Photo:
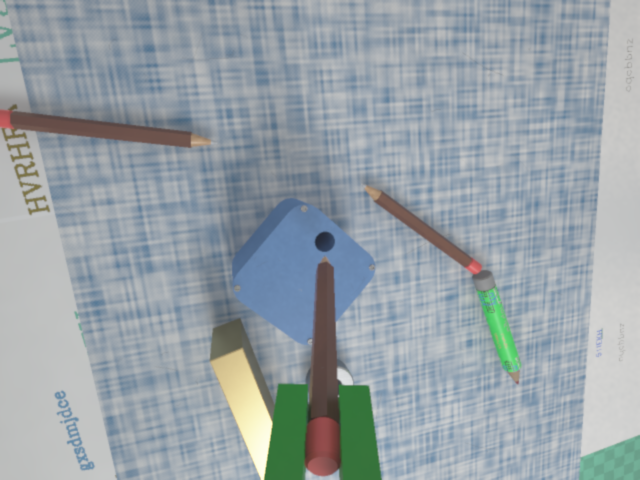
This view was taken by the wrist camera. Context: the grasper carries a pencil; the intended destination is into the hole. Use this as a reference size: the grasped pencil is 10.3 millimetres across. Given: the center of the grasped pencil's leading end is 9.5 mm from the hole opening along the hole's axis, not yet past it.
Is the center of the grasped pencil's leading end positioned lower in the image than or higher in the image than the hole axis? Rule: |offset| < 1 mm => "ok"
Lower
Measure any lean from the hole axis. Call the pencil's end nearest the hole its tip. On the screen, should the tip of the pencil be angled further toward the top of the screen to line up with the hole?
No
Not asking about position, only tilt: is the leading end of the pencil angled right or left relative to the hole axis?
Right
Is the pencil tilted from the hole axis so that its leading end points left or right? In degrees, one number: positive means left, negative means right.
-14
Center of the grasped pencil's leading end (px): [324, 256]
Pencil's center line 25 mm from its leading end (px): [324, 277]
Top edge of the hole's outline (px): [324, 231]
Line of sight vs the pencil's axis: 27°
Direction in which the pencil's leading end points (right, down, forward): [0.02, -0.42, 0.91]
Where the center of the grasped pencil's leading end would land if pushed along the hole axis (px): [321, 252]
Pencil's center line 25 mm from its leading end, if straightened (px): [336, 266]
